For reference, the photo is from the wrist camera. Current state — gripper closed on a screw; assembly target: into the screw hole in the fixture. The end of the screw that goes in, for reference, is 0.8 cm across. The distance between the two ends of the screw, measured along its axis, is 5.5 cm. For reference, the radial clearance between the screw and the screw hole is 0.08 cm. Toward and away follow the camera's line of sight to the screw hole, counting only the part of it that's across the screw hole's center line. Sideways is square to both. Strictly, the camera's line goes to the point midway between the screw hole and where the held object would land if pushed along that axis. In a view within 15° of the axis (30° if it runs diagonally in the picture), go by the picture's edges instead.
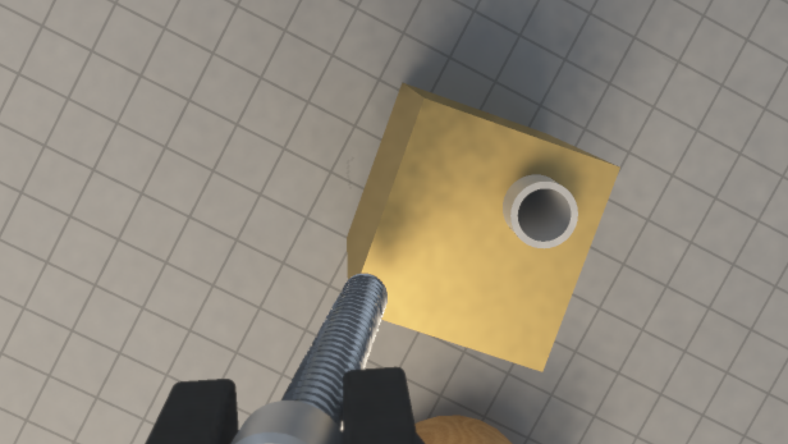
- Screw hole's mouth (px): (544,215)
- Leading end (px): (365,294)
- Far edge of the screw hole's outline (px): (556,238)
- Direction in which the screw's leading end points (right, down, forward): [0.14, -0.10, 0.99]
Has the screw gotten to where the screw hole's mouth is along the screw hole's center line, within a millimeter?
No
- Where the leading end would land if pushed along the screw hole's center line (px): (364,284)
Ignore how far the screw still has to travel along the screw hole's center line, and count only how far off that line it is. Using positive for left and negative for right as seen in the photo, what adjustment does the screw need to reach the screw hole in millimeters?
-33.7 mm
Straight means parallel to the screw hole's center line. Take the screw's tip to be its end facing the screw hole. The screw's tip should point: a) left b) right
a
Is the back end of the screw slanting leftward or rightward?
It slants leftward.
